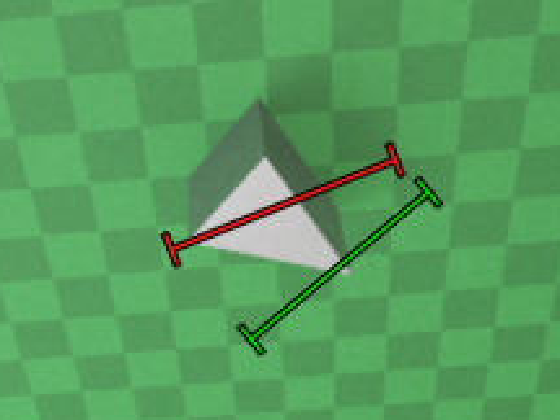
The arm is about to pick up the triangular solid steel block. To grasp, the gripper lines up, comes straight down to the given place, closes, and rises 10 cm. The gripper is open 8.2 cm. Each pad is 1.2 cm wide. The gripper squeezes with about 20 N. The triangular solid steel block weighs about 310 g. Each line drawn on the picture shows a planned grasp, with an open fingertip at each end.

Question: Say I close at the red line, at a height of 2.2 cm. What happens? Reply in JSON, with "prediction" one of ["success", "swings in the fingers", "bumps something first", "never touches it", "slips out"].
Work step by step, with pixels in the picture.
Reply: Open fingertips: (171, 249) and (395, 159)
Way in: clear.
The fingers overlap it by 1.4 cm from their tips.
Width at the pads: 2.7 cm
Once gripped, the pads press on it about 20° from head-on.
Weight: about 310 g
Center of mass: (265, 193), 0.5 cm horizontally from the middle of where it's gripped
The pads can hold that.
Answer: {"prediction": "success"}
